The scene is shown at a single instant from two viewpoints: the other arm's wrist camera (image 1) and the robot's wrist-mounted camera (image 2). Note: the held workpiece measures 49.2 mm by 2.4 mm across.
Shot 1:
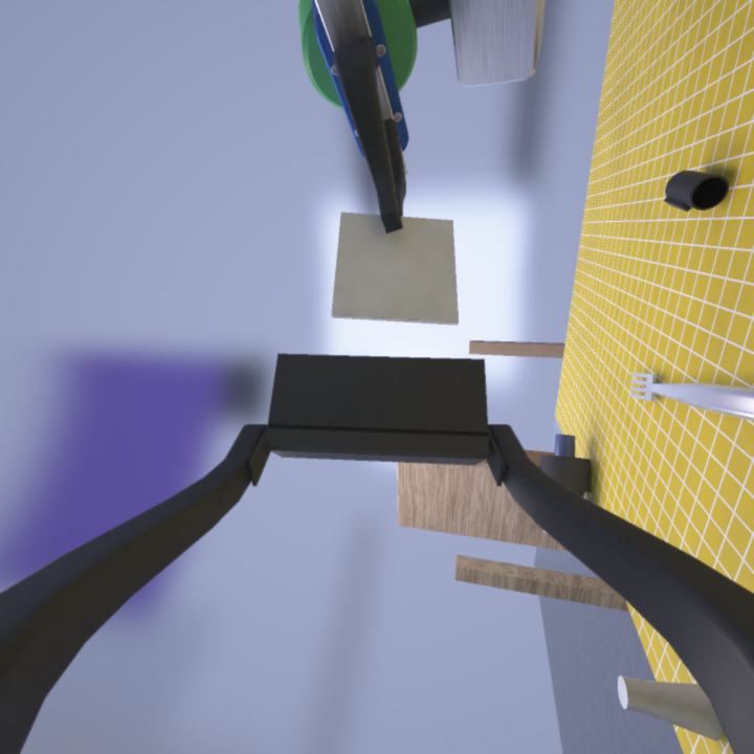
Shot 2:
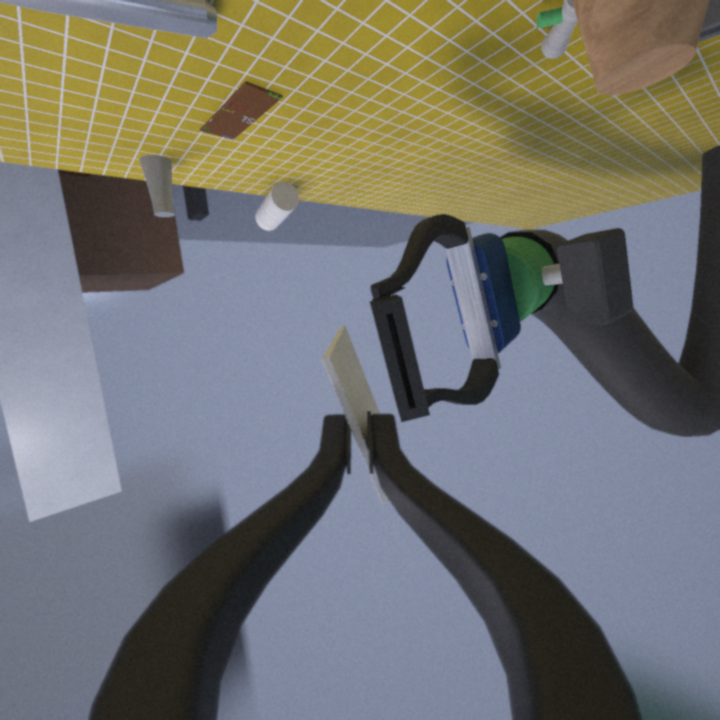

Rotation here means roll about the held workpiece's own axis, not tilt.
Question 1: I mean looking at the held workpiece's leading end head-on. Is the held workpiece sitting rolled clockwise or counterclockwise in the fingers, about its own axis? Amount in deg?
clockwise, 20°
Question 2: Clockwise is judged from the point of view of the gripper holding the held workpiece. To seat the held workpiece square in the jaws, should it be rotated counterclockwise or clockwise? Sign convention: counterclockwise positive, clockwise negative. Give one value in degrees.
-20
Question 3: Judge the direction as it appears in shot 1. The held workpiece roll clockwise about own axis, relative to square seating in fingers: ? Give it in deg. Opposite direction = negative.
+20
